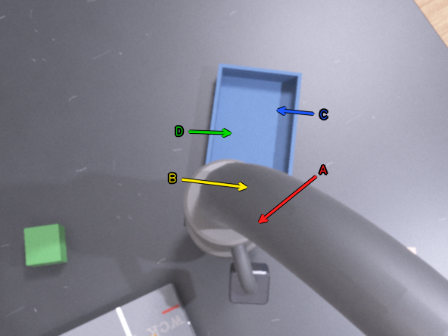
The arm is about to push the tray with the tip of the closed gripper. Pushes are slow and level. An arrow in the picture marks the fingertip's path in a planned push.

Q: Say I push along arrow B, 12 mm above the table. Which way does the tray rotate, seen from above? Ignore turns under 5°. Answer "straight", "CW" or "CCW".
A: CCW
